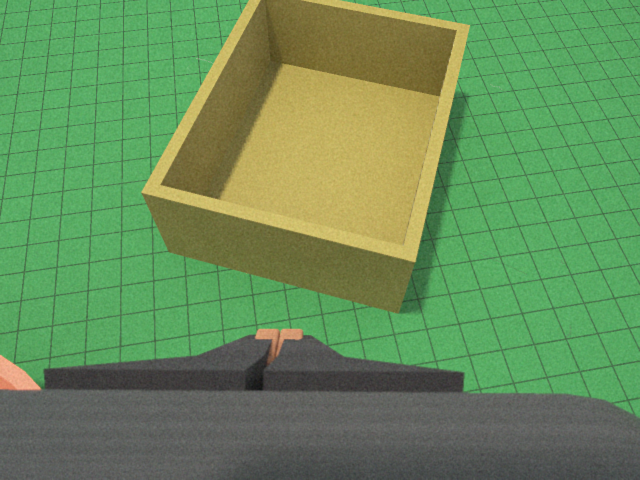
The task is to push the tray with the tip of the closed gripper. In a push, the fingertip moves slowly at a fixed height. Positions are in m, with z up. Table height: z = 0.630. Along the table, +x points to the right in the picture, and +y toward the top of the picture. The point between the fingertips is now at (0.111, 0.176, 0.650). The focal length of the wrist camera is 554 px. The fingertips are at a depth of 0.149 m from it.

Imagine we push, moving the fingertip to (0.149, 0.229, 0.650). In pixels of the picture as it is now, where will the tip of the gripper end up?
(407, 187)

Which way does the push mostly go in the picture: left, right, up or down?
up

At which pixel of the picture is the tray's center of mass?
(322, 145)

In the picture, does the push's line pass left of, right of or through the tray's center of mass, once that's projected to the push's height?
Right of it

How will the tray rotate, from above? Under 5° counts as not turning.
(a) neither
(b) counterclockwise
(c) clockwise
b
